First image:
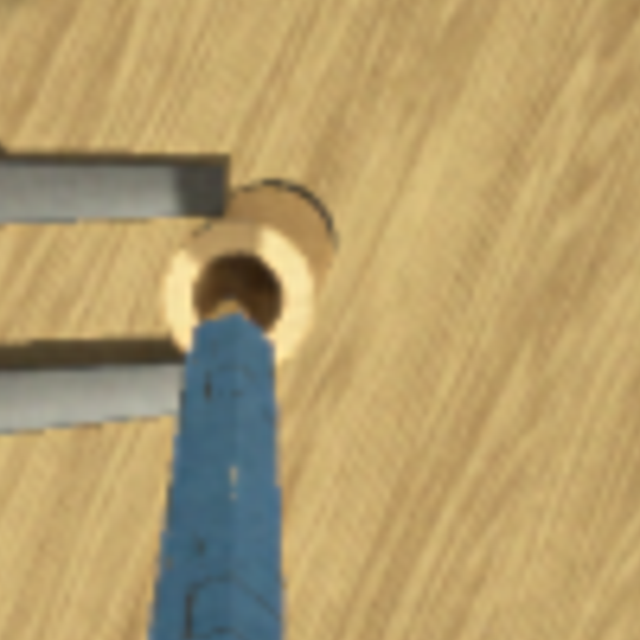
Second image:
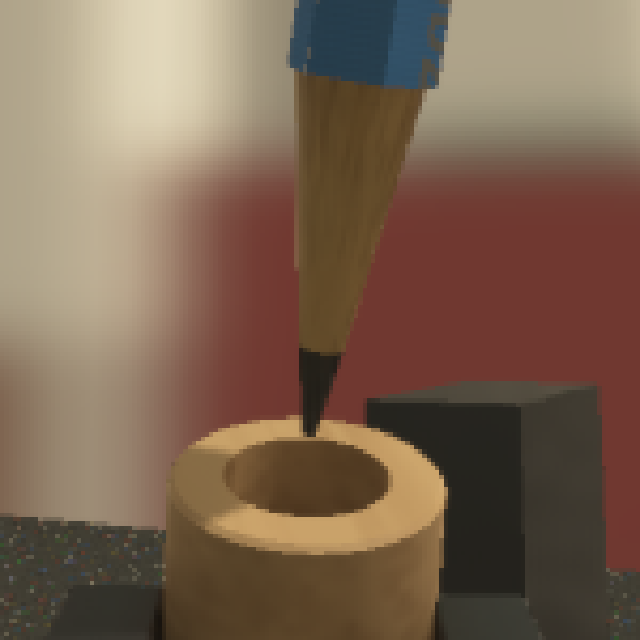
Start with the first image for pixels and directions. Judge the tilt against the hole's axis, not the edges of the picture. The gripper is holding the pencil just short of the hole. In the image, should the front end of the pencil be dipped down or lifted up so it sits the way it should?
down

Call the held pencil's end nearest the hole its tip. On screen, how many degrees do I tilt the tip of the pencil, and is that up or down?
5°, down

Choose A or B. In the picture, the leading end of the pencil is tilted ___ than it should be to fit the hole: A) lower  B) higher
B

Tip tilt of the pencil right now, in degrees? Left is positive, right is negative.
+5°

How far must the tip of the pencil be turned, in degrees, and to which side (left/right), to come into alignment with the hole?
5 degrees, right

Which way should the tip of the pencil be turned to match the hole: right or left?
Right
